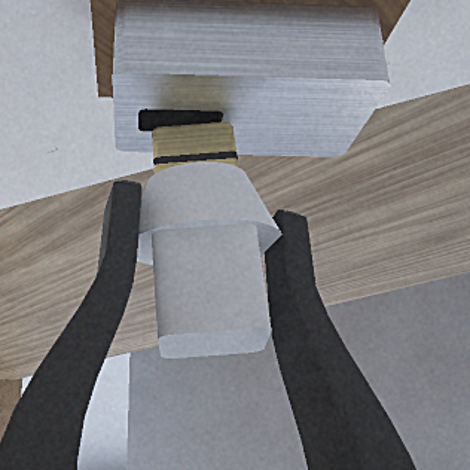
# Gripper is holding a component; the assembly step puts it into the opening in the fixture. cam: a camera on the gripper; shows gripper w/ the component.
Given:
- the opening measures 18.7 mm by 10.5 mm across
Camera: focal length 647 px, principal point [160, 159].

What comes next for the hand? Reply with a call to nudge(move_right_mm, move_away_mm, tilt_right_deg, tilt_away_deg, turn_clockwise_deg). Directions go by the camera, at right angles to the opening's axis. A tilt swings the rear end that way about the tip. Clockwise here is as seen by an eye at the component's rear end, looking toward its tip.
nudge(-2.7, -1.7, -4, 3, 5)

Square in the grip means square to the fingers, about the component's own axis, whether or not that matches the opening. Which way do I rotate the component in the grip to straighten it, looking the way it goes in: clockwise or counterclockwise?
clockwise

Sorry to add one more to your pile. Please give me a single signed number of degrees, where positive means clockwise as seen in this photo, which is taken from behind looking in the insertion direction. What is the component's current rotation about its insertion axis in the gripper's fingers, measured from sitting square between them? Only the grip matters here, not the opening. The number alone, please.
-16
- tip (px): [192, 135]
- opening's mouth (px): [179, 121]
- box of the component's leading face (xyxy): [153, 121, 231, 148]
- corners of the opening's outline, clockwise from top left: [138, 108], [224, 111], [218, 133], [138, 131]
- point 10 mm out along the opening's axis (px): [180, 161]
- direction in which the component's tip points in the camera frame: [-0.06, -0.87, 0.49]
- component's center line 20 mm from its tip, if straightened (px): [193, 219]
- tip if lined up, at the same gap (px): [180, 132]
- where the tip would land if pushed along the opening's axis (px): [192, 125]
